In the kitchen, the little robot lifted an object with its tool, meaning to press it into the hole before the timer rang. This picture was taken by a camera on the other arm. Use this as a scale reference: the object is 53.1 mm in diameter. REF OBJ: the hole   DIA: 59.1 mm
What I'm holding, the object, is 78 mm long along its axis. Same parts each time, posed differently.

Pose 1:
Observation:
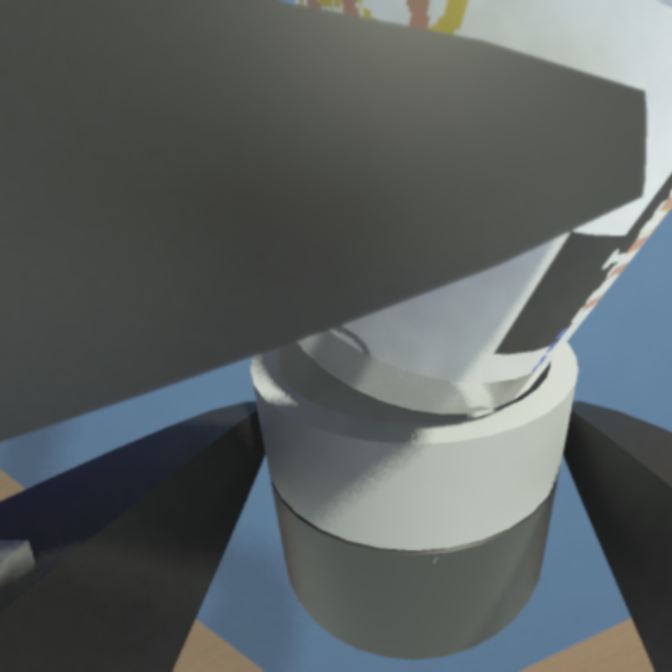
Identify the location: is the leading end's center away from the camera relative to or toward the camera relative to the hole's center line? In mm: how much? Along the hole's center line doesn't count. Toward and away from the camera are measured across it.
toward, 8.2 mm
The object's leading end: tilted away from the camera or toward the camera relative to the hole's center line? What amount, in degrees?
away, 21 deg
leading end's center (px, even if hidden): (416, 303)
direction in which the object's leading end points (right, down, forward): [-0.29, 0.68, 0.68]

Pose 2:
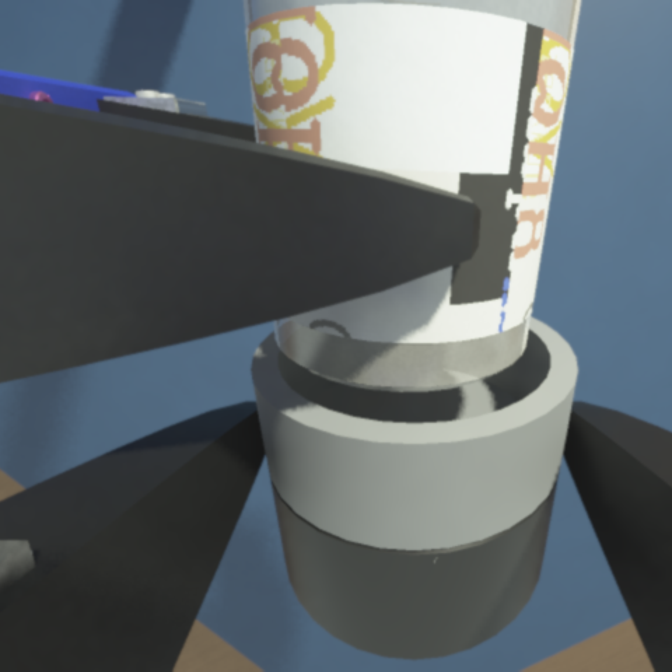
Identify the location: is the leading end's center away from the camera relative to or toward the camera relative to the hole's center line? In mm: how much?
toward, 0.3 mm
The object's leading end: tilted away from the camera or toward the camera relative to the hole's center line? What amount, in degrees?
toward, 1 deg
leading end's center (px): (402, 334)
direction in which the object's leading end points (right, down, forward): [-0.05, 0.92, 0.40]

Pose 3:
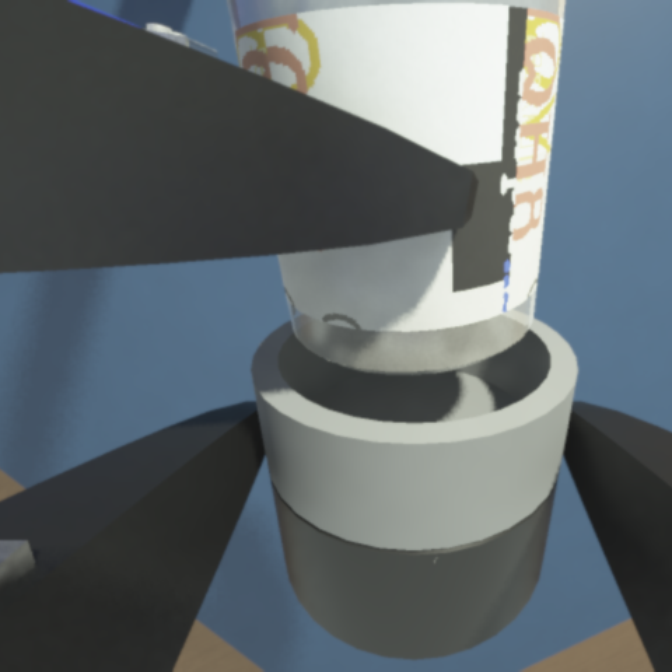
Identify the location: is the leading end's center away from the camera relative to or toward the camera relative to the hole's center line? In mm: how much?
away, 4.6 mm
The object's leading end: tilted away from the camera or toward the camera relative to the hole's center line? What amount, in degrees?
away, 4 deg
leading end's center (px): (413, 314)
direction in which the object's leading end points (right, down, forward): [0.04, 0.88, 0.48]
